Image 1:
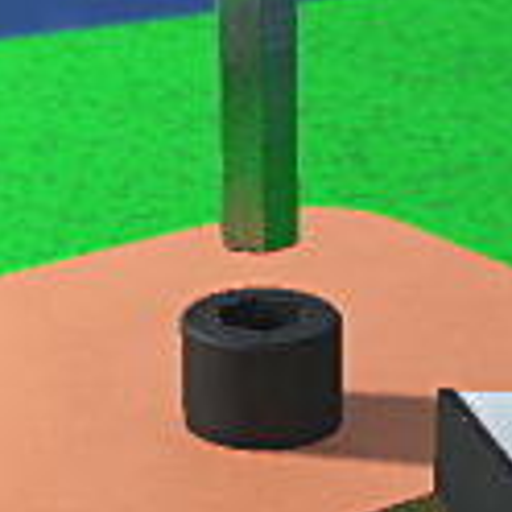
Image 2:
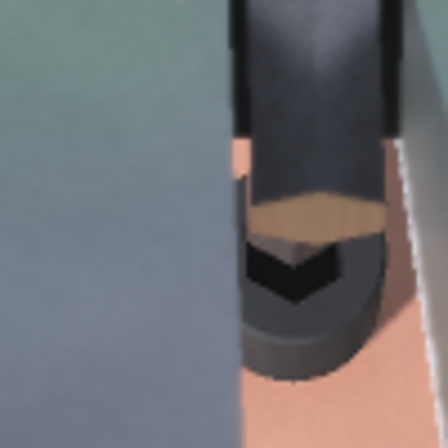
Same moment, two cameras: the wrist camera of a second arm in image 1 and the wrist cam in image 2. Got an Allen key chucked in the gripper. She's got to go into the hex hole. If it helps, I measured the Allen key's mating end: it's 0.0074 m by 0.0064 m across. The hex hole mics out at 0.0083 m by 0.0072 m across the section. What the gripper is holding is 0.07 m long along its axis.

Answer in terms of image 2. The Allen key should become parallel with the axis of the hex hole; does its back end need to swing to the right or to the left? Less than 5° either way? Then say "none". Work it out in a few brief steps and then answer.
Tip at (292, 218)
30 mm back along its center line: (297, 59)
If it were straight, that would be at (301, 61)
The difference has a component of 4.5 px to the left
At about 15.74 px/mm, that's 4.5 / 15.74 = 0.3 mm
Its back end leans asin(0.3 / 30) = 1° that way, so its tip points to the right
Final answer: none

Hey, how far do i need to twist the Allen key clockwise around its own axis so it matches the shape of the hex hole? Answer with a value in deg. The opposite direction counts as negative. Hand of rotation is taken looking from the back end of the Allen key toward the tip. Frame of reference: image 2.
0

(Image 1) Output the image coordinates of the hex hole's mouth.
(260, 314)

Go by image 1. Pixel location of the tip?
(259, 242)

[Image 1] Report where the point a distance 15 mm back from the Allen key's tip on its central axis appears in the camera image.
(256, 76)

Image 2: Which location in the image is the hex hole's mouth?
(293, 250)

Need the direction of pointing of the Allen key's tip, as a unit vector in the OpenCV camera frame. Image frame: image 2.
[0.02, 0.53, 0.85]

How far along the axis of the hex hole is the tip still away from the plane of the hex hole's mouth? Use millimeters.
6.7 mm

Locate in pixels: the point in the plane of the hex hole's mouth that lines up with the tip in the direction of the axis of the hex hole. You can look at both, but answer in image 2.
(290, 248)

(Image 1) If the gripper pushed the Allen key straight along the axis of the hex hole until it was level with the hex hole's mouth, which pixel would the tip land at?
(260, 313)

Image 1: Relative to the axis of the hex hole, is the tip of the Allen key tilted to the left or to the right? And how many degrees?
0°
